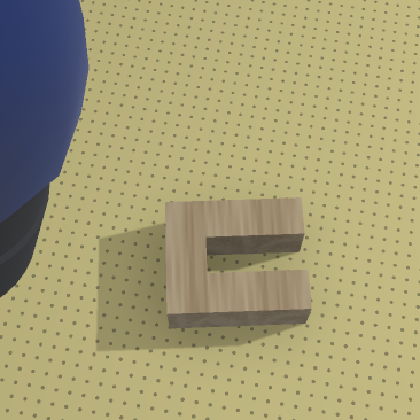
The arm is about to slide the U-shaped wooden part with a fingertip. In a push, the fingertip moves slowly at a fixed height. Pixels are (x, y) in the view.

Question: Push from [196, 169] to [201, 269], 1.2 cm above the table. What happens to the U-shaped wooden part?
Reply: It slides, and turns counterclockwise by about 20° (seen from above).
